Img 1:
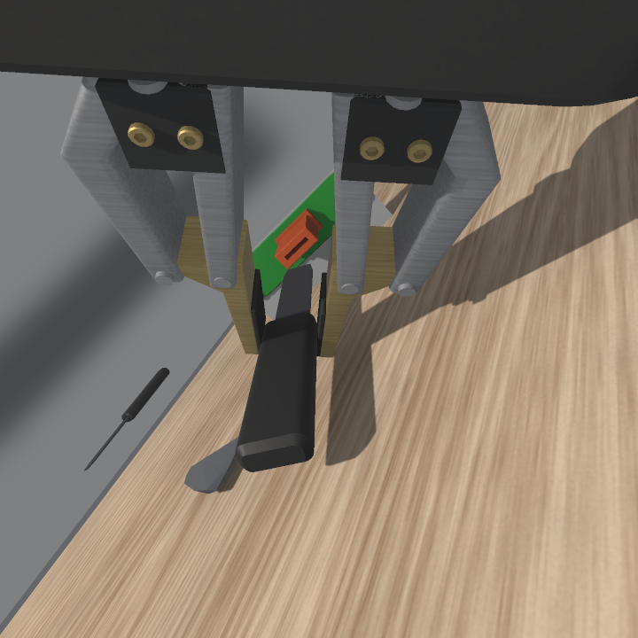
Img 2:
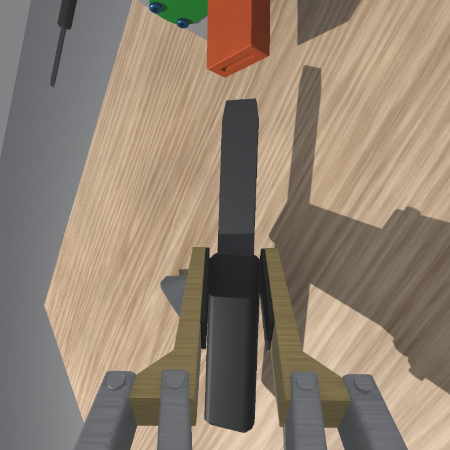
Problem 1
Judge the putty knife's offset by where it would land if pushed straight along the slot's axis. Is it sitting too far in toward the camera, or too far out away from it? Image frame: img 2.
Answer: Too far out away from it
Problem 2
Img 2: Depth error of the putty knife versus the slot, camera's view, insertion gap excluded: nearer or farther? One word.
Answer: farther
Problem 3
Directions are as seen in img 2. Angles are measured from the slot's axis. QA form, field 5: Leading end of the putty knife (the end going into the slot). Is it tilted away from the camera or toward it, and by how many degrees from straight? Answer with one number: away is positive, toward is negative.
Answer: -6°
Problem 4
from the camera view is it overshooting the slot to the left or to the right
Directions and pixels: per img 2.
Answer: to the right
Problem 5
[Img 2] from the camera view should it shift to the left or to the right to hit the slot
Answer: to the left
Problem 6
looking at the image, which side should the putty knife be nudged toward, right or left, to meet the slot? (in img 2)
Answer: left
